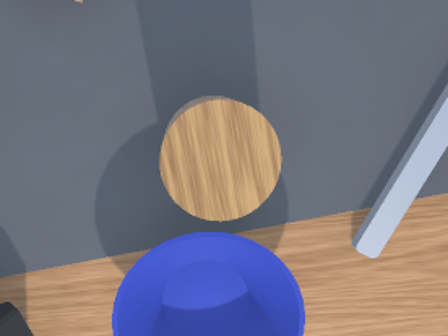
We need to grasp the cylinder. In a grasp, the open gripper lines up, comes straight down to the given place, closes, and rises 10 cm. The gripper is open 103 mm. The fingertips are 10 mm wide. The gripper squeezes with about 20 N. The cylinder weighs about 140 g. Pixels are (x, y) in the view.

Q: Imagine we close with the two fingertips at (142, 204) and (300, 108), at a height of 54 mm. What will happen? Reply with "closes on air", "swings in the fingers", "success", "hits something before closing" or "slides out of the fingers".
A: success
